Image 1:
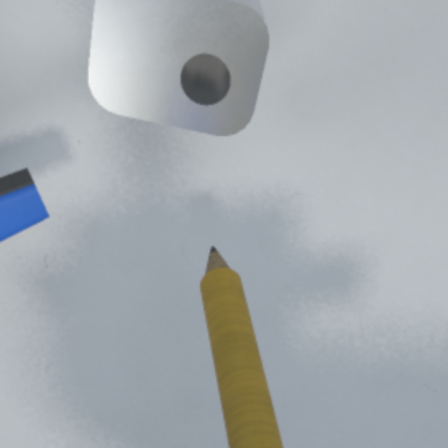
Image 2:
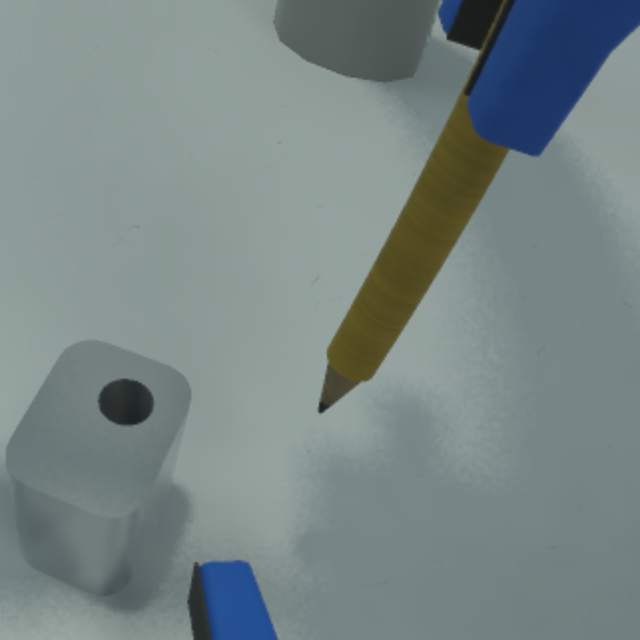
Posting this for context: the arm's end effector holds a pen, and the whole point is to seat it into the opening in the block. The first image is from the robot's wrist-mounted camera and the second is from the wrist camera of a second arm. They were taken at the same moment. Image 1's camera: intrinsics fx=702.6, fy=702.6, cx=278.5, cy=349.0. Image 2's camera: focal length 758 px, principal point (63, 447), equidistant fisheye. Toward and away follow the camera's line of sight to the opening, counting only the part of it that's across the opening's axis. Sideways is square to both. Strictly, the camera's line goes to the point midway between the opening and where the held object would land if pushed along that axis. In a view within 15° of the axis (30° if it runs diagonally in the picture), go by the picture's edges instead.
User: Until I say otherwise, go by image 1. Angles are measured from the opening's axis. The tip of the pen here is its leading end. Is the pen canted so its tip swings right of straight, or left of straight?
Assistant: Left
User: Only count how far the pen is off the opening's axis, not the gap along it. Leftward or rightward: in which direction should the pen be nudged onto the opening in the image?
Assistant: Leftward
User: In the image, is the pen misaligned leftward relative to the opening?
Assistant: No
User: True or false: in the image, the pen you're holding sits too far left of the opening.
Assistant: False
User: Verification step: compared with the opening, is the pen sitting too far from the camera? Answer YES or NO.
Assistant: YES
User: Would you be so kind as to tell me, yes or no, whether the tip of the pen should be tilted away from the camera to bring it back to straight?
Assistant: Yes
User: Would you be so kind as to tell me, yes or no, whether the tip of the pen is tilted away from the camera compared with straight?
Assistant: No
